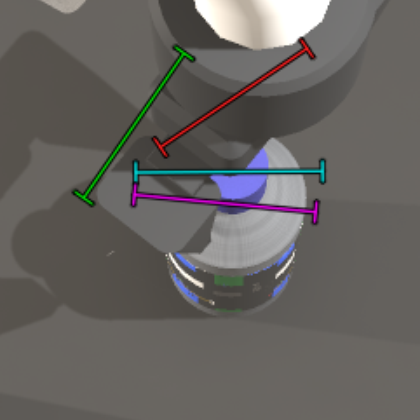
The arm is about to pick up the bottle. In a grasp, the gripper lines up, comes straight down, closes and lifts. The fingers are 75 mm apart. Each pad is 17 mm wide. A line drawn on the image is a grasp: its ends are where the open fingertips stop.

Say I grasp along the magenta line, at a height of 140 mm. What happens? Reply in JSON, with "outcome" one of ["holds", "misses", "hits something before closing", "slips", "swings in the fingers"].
{"outcome": "holds"}
